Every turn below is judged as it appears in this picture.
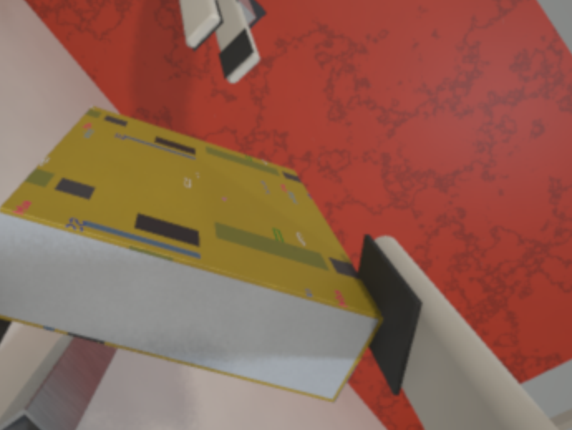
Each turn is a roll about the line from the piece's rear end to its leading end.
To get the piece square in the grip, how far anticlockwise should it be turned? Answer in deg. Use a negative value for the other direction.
+17
